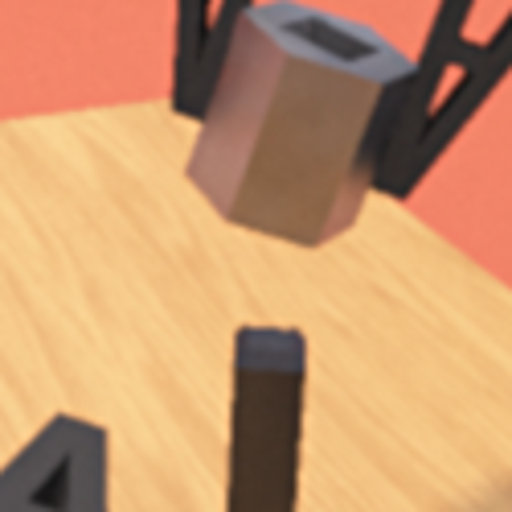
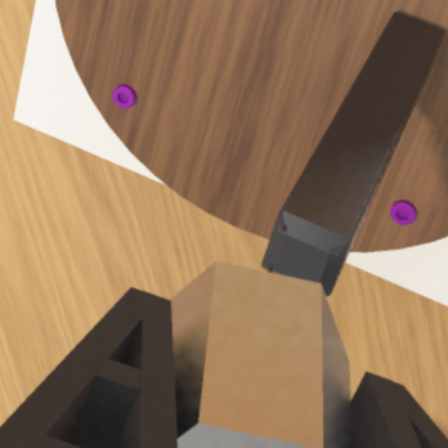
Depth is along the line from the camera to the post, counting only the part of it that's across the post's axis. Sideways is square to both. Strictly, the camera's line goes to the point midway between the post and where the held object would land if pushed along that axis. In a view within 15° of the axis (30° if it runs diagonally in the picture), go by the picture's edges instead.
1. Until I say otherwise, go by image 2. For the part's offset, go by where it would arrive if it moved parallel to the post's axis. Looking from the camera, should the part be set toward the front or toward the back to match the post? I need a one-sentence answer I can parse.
It should be set toward the back.
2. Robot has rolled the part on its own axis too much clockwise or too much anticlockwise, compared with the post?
clockwise
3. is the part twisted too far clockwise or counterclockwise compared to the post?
clockwise
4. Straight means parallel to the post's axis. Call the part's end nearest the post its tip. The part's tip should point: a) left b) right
b
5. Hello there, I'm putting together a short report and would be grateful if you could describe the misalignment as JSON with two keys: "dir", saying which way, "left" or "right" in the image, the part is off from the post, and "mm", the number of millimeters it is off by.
{"dir": "left", "mm": 1.4}
